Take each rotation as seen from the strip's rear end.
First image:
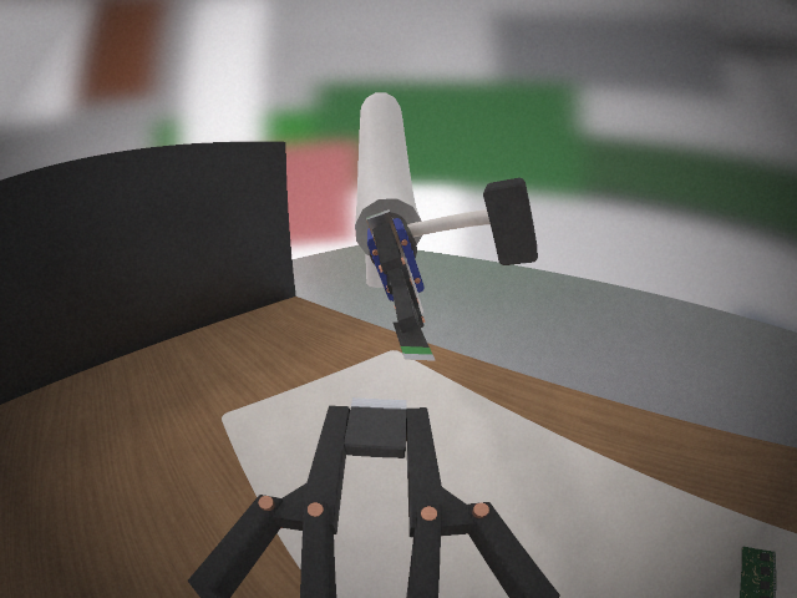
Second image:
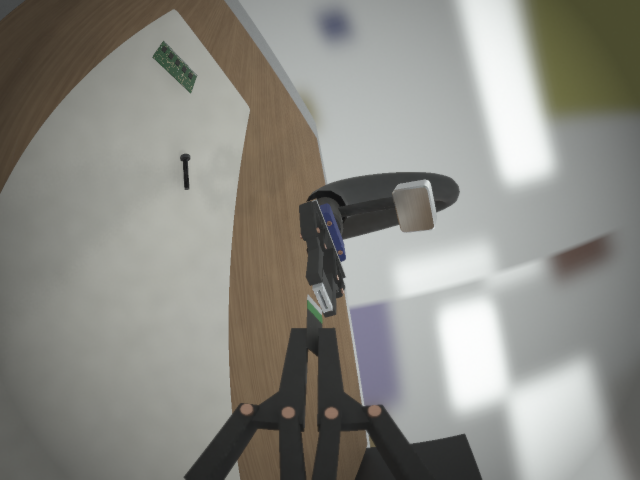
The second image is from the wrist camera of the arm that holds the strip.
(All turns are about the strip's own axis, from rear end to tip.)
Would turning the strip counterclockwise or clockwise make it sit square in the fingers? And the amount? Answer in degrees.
29° clockwise
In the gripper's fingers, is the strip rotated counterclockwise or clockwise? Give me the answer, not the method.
Counterclockwise
